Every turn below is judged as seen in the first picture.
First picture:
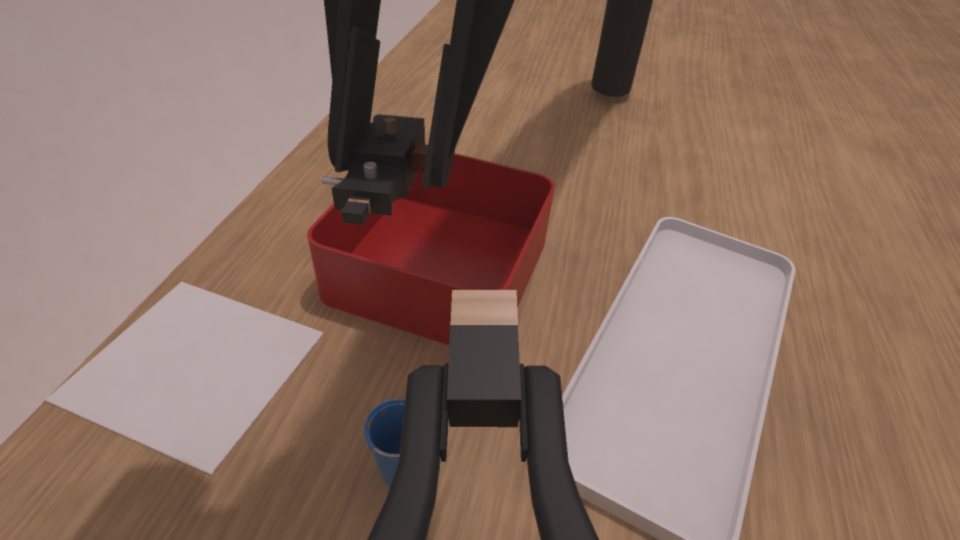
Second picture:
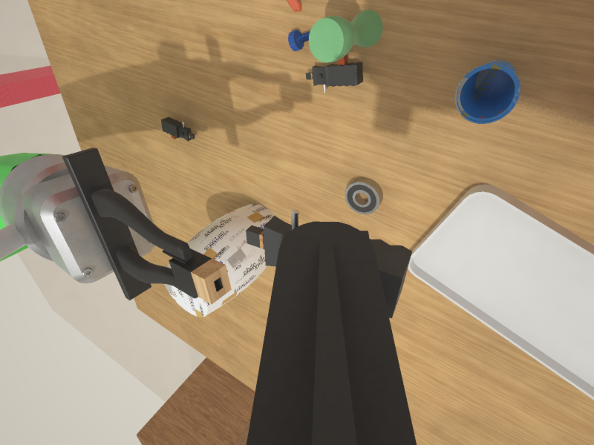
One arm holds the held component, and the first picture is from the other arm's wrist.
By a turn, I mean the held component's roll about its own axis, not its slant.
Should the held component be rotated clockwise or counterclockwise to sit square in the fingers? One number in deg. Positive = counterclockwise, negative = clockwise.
-6
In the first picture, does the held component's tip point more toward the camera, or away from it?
Toward
